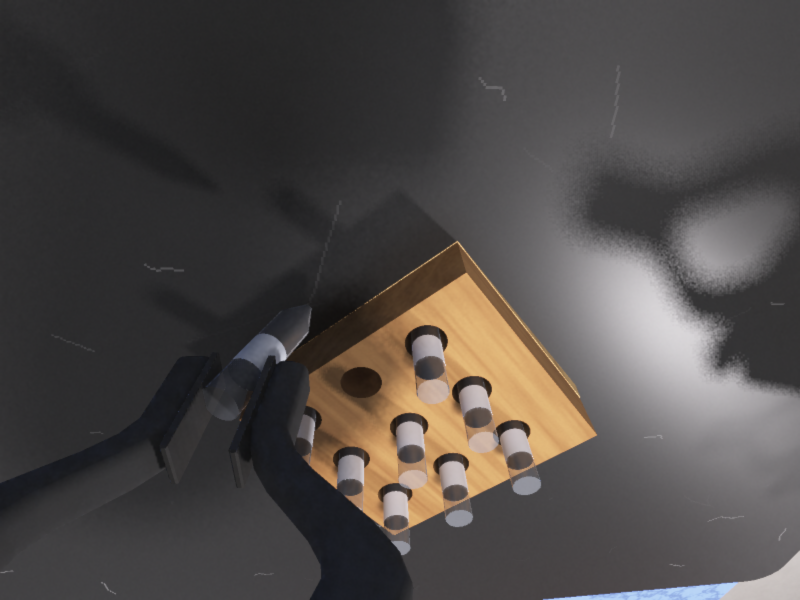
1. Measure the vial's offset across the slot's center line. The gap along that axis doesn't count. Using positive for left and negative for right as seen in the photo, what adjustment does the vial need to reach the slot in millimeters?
-15.7 mm
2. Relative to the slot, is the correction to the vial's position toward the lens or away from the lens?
Away from the lens
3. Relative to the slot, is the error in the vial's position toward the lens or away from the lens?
Toward the lens
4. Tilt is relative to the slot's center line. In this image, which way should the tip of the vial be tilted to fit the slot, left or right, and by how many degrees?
Left, 21 degrees
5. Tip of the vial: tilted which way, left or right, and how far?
21° to the right
